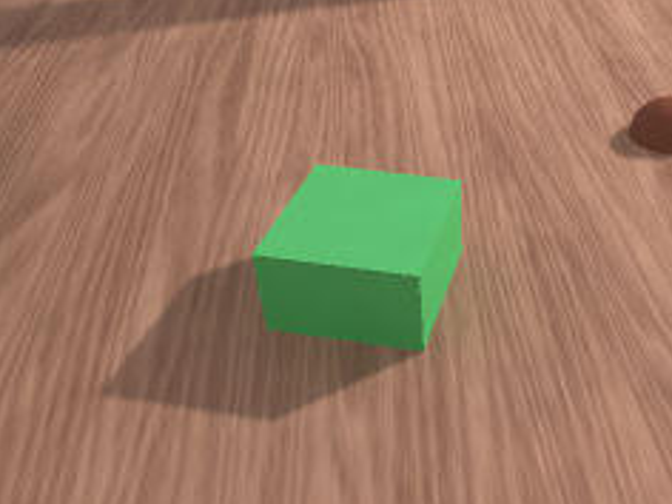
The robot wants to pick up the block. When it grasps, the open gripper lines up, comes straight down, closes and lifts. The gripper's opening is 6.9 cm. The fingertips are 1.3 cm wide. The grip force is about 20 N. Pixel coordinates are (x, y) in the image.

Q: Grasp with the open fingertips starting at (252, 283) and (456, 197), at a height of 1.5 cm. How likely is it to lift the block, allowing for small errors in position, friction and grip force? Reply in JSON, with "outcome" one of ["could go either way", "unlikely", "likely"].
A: {"outcome": "could go either way"}
